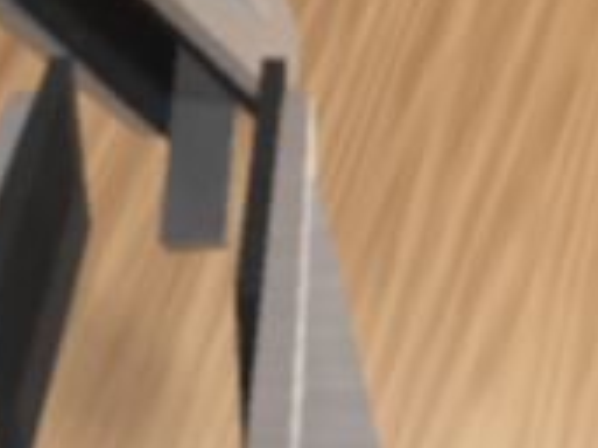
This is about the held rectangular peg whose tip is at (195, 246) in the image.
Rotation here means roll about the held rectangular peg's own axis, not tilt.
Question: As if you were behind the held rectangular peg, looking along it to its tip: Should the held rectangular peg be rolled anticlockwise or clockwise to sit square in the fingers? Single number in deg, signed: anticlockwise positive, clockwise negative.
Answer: -18
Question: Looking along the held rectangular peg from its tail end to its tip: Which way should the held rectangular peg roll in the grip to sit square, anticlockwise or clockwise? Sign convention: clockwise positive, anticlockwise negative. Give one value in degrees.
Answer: 18
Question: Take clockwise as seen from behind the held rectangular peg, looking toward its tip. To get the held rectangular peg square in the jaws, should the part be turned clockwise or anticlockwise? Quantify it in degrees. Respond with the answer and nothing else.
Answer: 18° clockwise
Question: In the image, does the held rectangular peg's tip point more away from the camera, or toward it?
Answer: toward
